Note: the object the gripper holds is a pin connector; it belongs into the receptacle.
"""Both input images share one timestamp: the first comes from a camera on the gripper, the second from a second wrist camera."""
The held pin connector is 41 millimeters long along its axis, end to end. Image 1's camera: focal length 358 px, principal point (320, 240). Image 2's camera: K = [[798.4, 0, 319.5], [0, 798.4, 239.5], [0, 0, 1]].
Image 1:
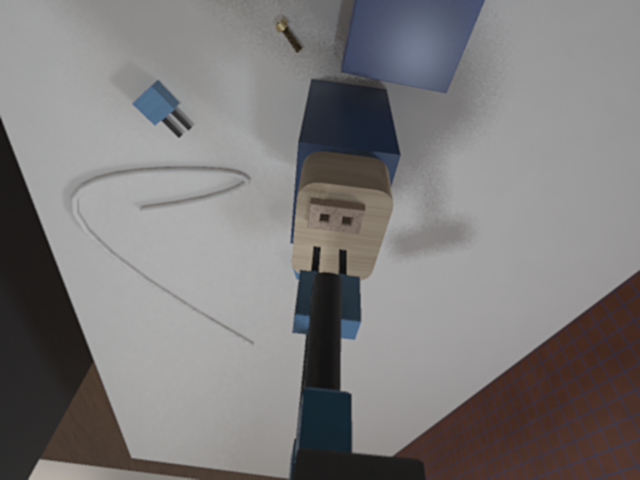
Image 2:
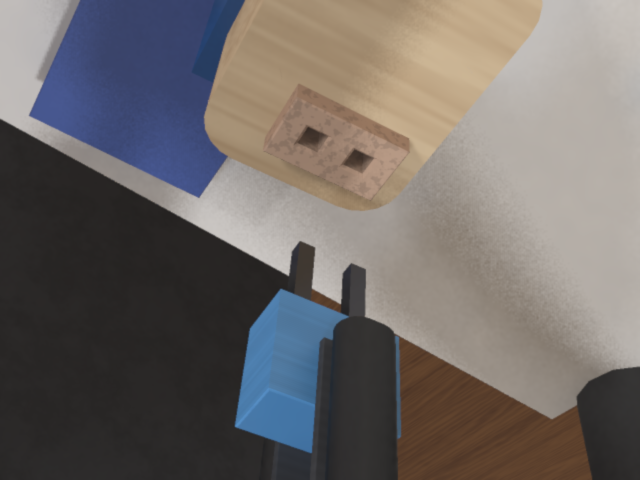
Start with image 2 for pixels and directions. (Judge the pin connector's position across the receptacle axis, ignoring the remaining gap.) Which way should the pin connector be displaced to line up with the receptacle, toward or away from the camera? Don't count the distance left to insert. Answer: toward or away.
toward
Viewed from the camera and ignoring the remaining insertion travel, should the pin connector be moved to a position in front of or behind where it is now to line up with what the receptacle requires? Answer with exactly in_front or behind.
in_front
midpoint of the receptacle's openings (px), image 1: (335, 219)
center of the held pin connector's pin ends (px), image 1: (329, 250)
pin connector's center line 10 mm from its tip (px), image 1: (328, 266)
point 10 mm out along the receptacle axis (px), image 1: (335, 232)
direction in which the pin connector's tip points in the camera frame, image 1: [0.06, -0.69, 0.73]
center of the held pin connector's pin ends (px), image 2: (329, 260)
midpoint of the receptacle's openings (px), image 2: (335, 152)
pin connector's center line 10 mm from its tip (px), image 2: (326, 296)
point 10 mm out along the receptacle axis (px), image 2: (333, 180)
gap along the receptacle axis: 28.9 mm
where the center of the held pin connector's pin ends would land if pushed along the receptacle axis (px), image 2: (335, 173)
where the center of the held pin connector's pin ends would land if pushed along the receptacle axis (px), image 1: (331, 211)
